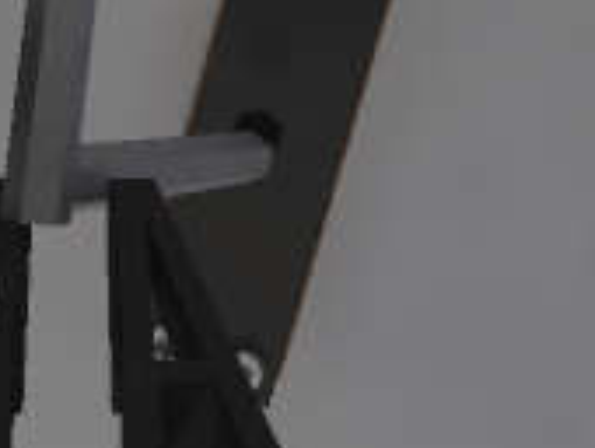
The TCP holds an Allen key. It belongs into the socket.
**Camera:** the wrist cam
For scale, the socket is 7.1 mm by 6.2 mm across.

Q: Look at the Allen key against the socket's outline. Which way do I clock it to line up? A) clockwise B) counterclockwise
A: A

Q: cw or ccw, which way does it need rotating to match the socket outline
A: cw

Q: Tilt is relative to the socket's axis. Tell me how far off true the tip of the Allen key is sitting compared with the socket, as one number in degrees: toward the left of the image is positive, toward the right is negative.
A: -15°

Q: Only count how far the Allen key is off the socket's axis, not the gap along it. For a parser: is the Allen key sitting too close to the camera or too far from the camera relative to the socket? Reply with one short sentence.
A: It is too close to the camera.

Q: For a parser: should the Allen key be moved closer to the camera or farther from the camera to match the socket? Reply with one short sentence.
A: It should be moved farther from the camera.

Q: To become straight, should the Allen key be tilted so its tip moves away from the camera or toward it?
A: It should be tilted so its tip moves toward the camera.

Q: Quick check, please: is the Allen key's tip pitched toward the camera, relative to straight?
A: No
